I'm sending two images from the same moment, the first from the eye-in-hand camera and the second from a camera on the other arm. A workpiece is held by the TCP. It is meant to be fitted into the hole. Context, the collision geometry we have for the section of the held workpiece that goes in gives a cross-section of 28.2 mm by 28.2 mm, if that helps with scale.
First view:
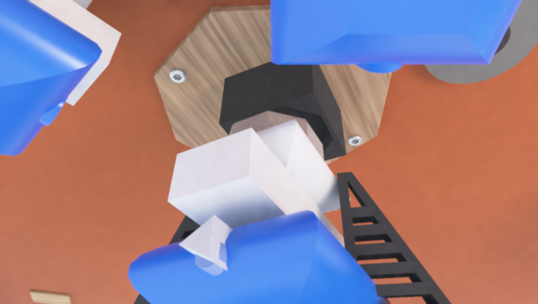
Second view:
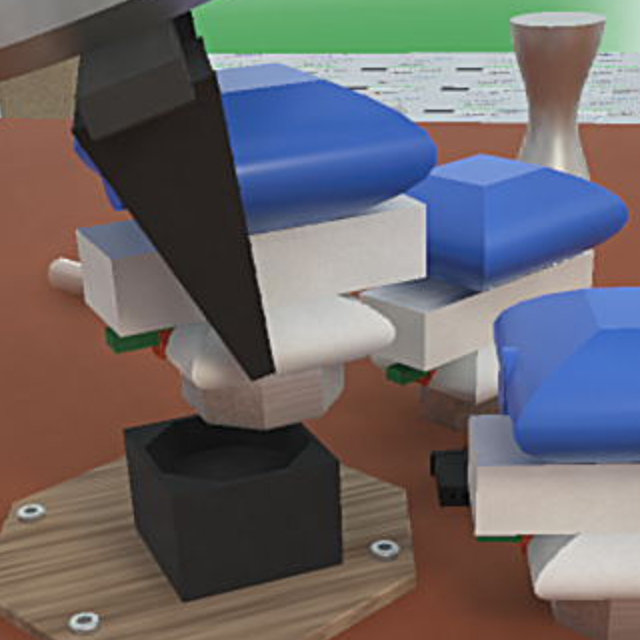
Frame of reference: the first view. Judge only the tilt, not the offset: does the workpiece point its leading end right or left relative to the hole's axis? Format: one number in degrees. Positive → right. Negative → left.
0

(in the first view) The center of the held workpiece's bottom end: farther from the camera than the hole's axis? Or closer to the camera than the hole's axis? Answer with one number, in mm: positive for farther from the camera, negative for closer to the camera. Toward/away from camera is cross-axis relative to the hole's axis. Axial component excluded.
-7.1

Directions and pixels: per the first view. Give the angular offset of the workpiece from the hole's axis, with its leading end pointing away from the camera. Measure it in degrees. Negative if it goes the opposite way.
0

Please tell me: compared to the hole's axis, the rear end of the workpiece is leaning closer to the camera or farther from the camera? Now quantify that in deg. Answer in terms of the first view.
0°

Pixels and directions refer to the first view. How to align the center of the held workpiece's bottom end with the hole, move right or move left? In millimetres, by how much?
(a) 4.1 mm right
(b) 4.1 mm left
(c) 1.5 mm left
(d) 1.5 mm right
a

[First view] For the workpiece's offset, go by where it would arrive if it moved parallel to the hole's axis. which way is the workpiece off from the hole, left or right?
left
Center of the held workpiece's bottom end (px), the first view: [272, 143]
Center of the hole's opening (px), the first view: [285, 140]
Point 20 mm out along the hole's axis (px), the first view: [286, 189]
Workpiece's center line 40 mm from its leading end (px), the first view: [271, 266]
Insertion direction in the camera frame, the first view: [0.02, -0.78, 0.63]
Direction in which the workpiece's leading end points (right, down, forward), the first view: [0.02, -0.78, 0.63]
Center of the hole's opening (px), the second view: [227, 444]
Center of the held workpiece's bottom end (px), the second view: [264, 398]
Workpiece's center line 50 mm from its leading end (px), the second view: [246, 124]
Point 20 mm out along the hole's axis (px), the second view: [219, 344]
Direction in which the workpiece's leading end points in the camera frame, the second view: [0.04, 0.85, 0.52]
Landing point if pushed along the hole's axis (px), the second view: [266, 434]
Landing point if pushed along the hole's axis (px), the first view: [273, 125]
